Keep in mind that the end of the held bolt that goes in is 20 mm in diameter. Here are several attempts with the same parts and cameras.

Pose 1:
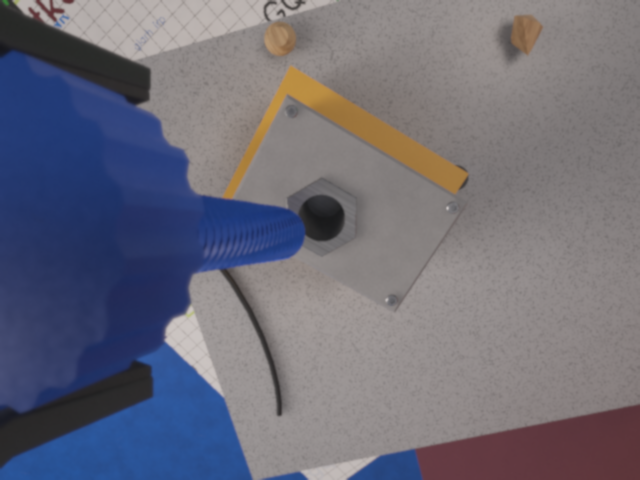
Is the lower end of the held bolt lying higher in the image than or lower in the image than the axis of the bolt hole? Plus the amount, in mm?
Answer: Lower, 0.2 mm
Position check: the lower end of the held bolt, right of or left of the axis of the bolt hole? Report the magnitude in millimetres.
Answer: Left, 14.1 mm
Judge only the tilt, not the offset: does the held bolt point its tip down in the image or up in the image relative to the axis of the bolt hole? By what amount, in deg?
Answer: Down, 12 degrees
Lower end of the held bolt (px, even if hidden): (281, 233)
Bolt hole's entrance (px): (321, 218)
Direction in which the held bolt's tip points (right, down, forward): [0.28, -0.02, 0.96]

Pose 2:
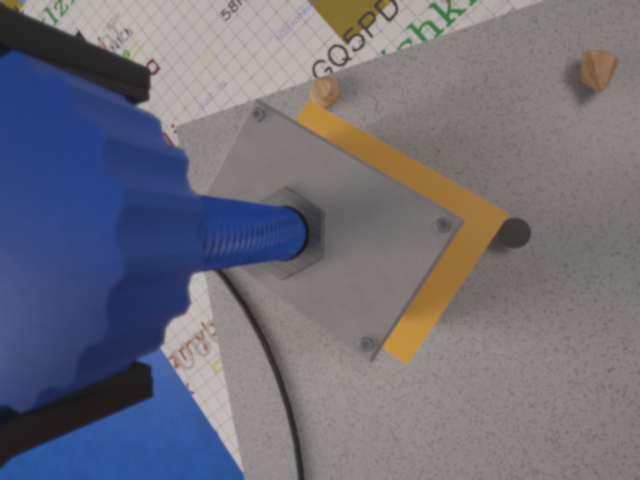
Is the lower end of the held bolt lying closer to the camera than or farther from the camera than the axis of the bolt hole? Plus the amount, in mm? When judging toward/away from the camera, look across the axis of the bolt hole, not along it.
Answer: 0.0 mm
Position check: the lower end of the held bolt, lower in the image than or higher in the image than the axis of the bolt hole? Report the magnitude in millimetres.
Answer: 0.0 mm
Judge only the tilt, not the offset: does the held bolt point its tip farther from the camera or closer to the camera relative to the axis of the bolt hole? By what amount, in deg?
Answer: 0 degrees
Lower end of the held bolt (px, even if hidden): (281, 233)
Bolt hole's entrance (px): (283, 233)
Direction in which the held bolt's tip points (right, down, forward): [0.28, -0.02, 0.96]

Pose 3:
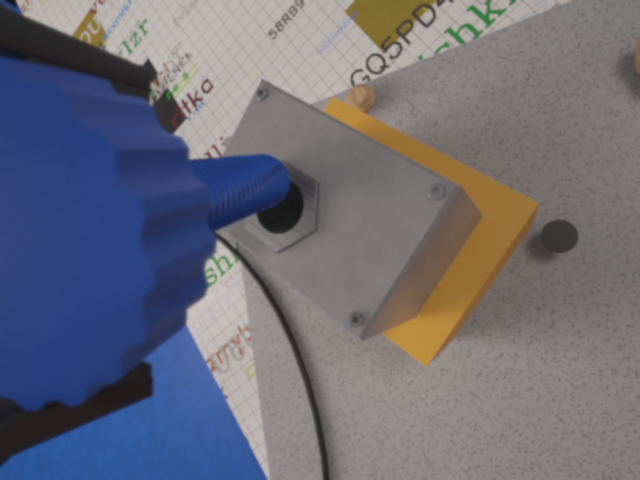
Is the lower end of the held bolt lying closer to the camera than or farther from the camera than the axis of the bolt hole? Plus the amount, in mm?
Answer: Farther, 5.9 mm
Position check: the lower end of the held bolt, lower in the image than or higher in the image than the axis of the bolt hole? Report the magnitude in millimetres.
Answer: Higher, 7.6 mm
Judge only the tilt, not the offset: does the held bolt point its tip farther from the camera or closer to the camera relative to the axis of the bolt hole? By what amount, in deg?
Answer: Farther, 18 degrees
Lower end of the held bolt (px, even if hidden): (265, 180)
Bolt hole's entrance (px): (279, 206)
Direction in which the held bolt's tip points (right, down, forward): [0.20, -0.22, 0.95]

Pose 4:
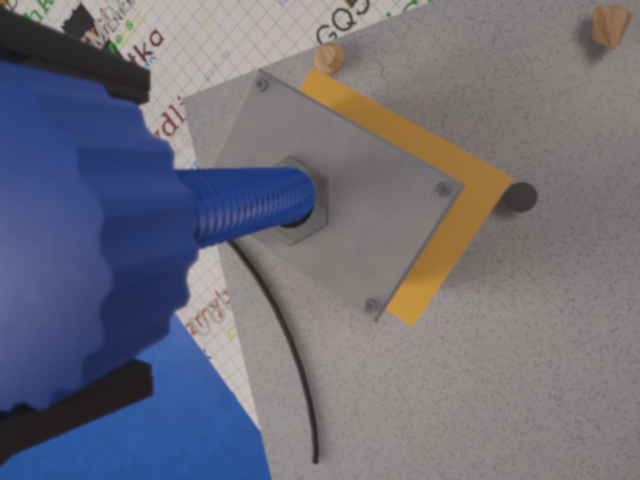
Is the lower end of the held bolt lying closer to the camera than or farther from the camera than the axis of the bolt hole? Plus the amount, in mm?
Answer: Closer, 4.4 mm
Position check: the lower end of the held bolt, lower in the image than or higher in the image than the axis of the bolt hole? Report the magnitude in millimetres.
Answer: Higher, 2.9 mm
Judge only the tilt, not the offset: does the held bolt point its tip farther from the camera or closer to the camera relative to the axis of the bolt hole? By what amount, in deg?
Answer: Closer, 1 degree
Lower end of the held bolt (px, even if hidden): (291, 194)
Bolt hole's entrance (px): (288, 201)
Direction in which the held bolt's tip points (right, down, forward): [0.33, -0.17, 0.93]

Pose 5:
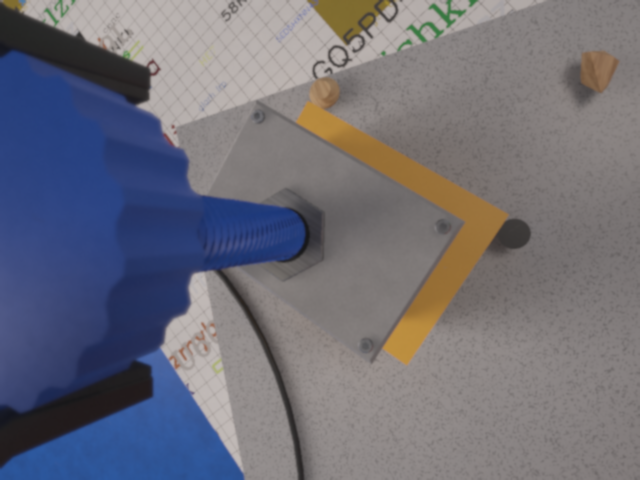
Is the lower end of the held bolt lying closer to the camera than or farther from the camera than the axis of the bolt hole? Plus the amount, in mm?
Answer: 0.0 mm
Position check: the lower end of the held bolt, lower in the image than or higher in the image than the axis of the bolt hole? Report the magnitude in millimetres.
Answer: Higher, 0.5 mm
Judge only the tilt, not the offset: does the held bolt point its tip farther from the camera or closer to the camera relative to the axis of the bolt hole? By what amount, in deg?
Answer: 0 degrees
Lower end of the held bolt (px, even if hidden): (281, 233)
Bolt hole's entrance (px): (283, 234)
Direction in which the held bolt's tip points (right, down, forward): [0.28, -0.02, 0.96]

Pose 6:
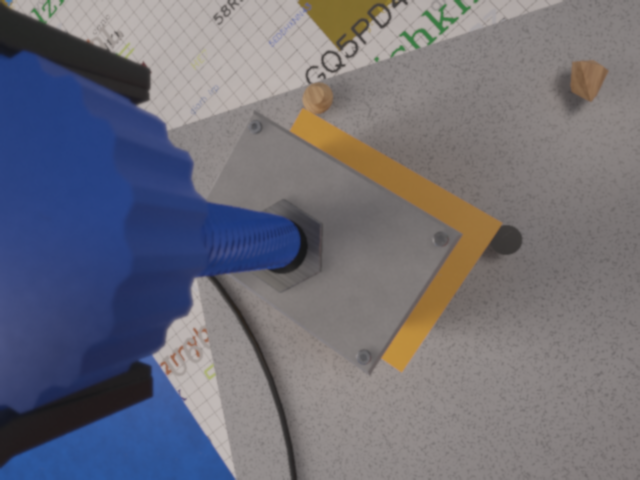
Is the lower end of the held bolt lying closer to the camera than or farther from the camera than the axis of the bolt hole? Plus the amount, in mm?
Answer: Farther, 1.2 mm
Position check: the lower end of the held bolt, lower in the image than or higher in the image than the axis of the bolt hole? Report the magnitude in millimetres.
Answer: Higher, 1.9 mm
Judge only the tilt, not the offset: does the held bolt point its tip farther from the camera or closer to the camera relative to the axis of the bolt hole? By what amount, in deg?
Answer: 0 degrees
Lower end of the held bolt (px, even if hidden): (276, 241)
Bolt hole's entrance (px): (281, 246)
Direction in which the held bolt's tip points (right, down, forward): [0.25, 0.01, 0.97]

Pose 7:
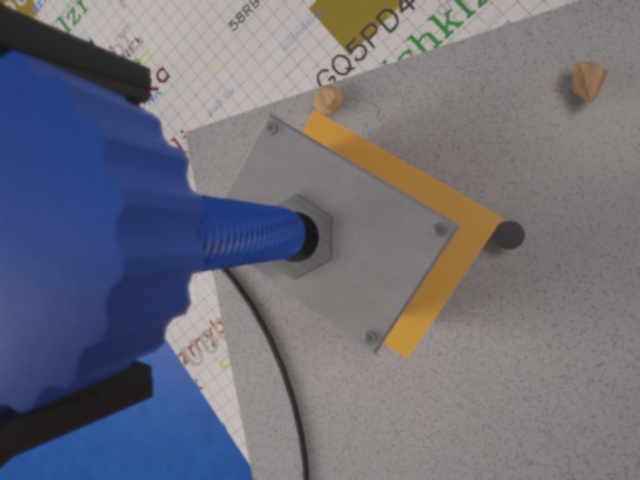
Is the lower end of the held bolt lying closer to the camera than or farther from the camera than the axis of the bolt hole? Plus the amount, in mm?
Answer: Closer, 1.2 mm
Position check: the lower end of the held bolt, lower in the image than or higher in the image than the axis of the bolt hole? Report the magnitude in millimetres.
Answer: Higher, 1.4 mm
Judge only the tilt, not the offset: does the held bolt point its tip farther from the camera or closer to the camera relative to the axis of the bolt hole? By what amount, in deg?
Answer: 0 degrees
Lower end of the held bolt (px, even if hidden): (281, 233)
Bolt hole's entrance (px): (294, 237)
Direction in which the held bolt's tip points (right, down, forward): [0.28, -0.02, 0.96]

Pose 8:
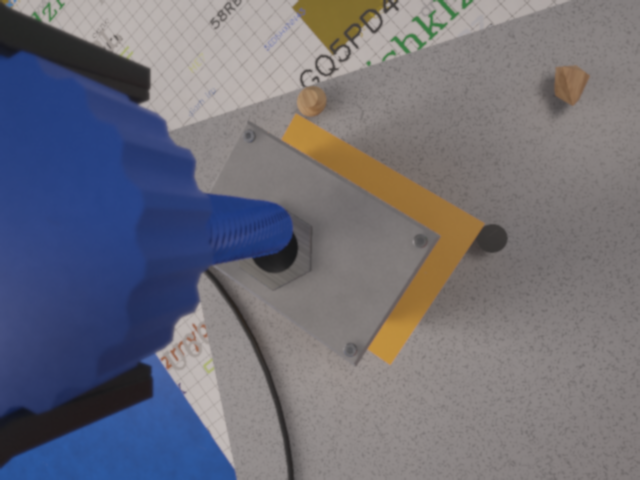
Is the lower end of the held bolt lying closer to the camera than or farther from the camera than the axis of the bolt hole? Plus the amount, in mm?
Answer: Closer, 3.4 mm
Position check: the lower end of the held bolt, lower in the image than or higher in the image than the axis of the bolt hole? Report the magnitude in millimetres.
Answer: Higher, 7.8 mm
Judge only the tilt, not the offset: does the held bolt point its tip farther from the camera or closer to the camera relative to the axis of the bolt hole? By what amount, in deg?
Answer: Farther, 2 degrees
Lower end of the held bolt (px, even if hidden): (269, 227)
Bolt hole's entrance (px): (273, 247)
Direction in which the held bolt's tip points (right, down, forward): [0.22, -0.04, 0.98]
